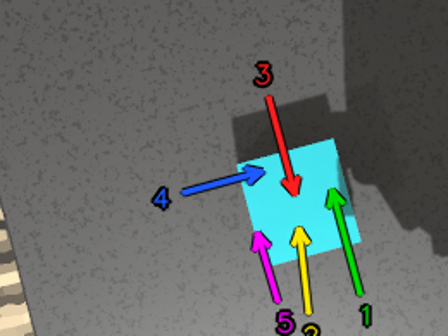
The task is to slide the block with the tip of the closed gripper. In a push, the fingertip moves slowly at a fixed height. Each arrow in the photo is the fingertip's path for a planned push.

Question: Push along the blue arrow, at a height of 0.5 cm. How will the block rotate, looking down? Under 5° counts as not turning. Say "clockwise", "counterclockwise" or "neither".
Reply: clockwise
